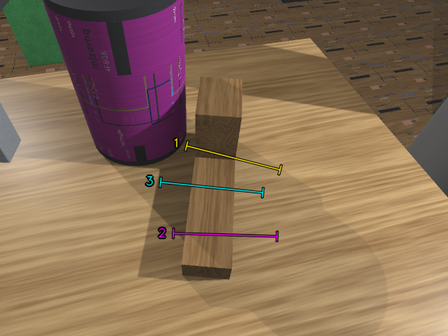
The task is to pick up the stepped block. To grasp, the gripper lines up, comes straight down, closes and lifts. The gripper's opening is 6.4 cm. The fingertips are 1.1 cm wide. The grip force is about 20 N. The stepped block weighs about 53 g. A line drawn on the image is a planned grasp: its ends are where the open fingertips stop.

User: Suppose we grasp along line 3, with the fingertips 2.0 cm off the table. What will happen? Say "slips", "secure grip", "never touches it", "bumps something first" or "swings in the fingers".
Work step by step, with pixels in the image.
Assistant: Open fingertips: [160, 182] and [262, 192]
Way in: clear.
Between the pads: nothing. They close 0.4 cm short of it.
Answer: never touches it
